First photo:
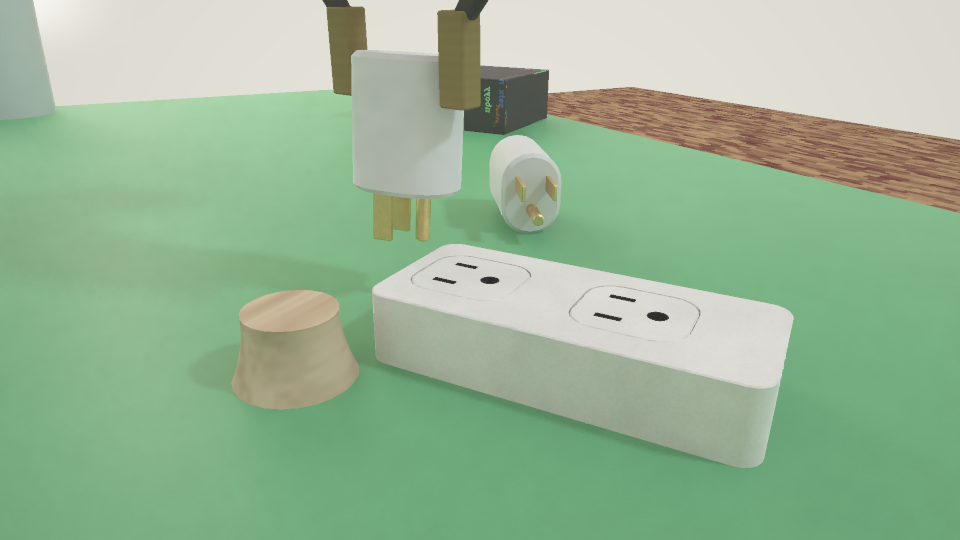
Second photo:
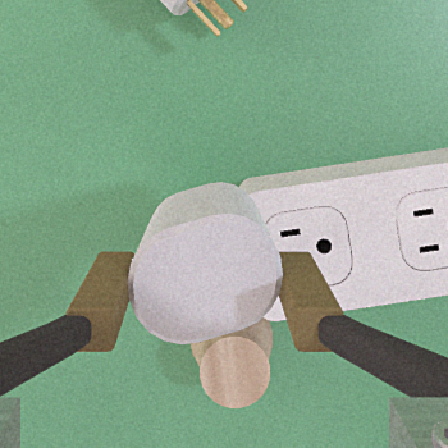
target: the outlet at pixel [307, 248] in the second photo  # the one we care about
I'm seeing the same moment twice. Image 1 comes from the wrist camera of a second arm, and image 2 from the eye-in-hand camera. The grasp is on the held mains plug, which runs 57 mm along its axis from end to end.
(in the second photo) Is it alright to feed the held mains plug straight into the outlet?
No. Tilt the held mains plug's back end 3 degrees away from the viewer, pivoting on its tip. Twist it 7 degrees clockwise, as seen from its back end. Move the held mains plug 30.4 mm to the right and 23.0 mm away from the viewer. Then guide it straight in.
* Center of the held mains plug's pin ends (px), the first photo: (406, 237)
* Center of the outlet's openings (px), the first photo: (471, 276)
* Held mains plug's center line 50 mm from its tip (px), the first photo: (408, 78)
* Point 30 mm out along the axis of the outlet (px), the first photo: (472, 172)
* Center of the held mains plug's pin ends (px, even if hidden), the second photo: (204, 213)
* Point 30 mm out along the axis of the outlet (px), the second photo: (332, 291)
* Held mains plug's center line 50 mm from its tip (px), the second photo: (205, 268)
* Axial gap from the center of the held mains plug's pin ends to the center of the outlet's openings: 0.5 mm
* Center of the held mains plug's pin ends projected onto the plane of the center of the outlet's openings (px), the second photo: (204, 213)
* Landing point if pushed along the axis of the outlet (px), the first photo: (406, 238)

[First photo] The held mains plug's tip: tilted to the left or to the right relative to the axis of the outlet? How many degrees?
Left, 2 degrees

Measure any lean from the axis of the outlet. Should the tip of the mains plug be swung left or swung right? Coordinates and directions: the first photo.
It should be swung right.
